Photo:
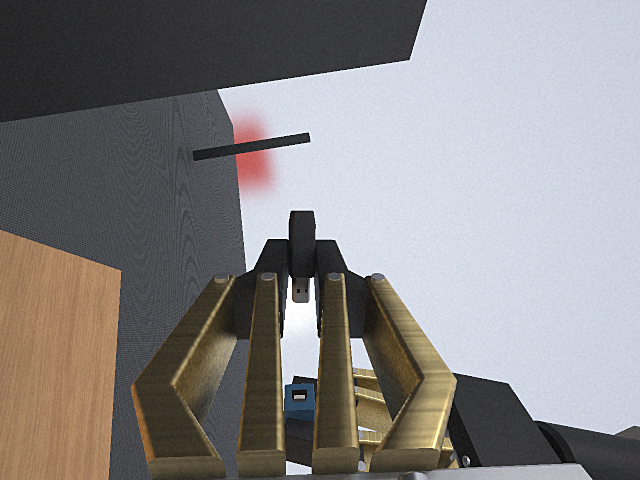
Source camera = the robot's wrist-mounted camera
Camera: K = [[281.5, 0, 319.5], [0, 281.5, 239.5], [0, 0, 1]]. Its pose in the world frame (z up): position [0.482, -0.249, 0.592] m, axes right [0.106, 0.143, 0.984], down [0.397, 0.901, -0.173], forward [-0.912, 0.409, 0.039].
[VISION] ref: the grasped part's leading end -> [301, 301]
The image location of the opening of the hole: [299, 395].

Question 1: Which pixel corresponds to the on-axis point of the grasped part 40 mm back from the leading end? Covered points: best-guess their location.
[301, 215]
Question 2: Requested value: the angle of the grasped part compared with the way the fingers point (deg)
110°
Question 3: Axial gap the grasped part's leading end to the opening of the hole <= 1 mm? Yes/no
No
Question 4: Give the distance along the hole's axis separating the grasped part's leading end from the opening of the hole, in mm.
67 mm
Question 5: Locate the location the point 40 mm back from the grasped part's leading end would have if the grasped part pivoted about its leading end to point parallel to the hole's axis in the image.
[302, 219]
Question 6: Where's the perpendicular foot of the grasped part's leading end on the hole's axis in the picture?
[300, 297]
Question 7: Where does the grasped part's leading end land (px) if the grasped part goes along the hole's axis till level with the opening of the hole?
[299, 400]
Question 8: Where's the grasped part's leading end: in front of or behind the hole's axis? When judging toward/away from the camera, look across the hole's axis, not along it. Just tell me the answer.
In front
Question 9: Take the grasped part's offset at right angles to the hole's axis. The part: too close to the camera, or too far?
Too close
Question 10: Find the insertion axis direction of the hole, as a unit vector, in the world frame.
[0.00, 0.98, -0.18]
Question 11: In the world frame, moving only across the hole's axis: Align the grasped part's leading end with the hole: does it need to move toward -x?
Yes
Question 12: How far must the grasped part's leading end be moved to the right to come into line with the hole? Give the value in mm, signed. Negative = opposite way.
0
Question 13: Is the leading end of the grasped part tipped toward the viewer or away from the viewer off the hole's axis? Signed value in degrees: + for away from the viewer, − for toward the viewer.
-20
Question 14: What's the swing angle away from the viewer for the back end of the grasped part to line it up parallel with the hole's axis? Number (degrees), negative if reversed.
-20
